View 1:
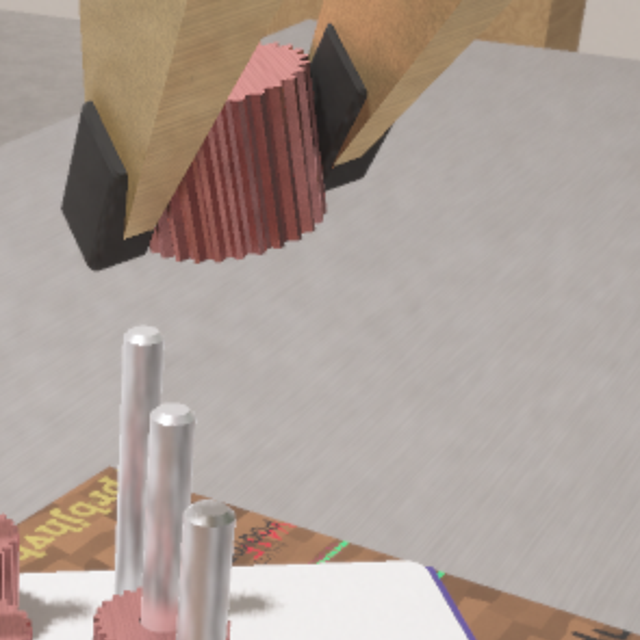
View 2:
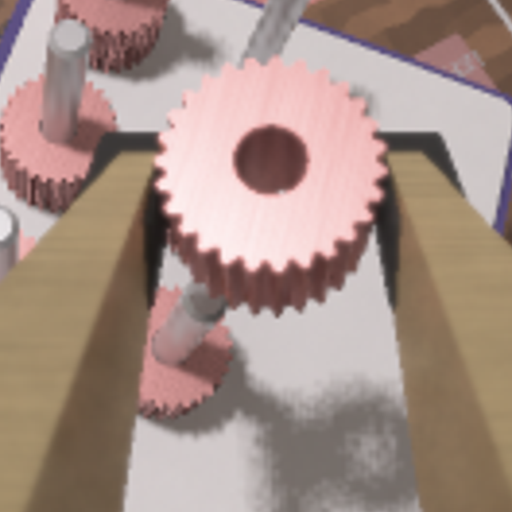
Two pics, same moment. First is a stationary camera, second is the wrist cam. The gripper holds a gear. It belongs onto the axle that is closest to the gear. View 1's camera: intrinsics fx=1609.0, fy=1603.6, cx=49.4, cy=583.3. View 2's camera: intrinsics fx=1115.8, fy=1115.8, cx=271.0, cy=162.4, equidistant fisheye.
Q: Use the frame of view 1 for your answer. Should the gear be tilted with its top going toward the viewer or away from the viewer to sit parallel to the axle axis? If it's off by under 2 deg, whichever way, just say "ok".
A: Away
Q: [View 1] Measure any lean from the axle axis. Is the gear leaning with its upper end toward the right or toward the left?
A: Its upper end is leaning toward the left.
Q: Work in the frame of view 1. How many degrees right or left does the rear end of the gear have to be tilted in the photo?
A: 12° right.
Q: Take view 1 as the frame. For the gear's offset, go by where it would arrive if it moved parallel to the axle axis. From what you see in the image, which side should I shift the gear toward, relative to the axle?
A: The left
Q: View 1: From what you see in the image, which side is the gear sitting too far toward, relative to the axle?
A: The right
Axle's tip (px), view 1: [210, 507]
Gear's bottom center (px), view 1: [234, 223]
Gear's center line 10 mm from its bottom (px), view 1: [224, 158]
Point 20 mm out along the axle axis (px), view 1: [217, 394]
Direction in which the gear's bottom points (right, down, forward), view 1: [0.20, 0.81, 0.55]
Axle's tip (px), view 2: [206, 298]
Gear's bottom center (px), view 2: [271, 220]
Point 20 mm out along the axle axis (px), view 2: [228, 270]
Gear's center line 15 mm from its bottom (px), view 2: [271, 181]
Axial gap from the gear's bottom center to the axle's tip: 47.3 mm
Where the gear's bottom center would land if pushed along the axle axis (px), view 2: [211, 298]
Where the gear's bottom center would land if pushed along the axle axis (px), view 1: [214, 506]
